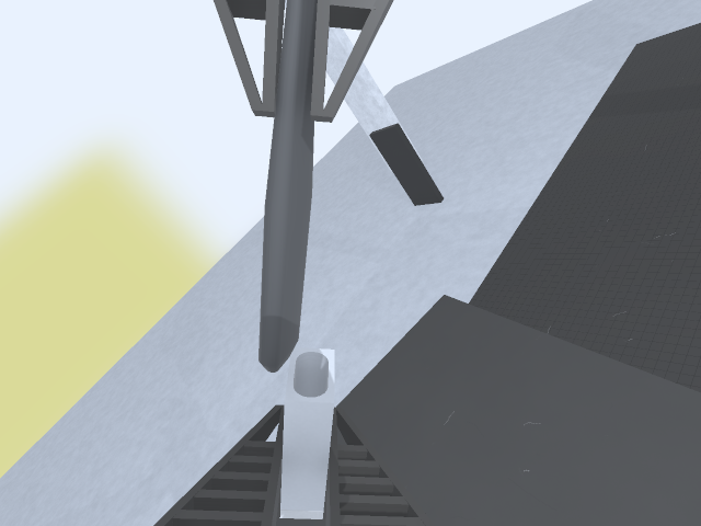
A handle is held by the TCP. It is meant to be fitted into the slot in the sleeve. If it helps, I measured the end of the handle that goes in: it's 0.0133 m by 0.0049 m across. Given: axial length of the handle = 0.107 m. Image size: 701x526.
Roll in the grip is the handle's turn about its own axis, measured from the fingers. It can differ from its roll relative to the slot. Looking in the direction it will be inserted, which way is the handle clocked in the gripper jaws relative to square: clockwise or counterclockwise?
Clockwise
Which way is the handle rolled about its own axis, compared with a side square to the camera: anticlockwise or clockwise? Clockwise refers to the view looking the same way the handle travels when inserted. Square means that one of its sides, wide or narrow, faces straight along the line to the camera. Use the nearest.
clockwise
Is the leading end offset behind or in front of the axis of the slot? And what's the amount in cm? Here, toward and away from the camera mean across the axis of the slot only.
0.0 cm
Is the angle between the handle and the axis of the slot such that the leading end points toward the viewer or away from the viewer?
away
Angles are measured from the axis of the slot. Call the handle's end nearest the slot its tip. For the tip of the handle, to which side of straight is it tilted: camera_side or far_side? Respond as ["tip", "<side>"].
["tip", "far_side"]
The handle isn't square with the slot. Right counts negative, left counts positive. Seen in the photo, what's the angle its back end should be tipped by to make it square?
2°
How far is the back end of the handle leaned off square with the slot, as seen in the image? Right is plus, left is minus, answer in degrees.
2°
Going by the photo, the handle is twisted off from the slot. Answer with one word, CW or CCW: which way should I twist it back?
CCW
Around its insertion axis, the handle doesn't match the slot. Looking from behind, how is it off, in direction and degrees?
Clockwise by 24°
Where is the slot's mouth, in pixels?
x=311, y=373
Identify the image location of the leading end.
x=278, y=361
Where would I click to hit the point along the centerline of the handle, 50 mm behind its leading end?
x=292, y=150
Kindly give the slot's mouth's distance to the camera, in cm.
11.5 cm
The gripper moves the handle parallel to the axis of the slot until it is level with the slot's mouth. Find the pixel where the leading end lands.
x=278, y=372
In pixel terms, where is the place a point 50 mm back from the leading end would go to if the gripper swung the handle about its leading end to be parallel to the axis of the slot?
x=284, y=145
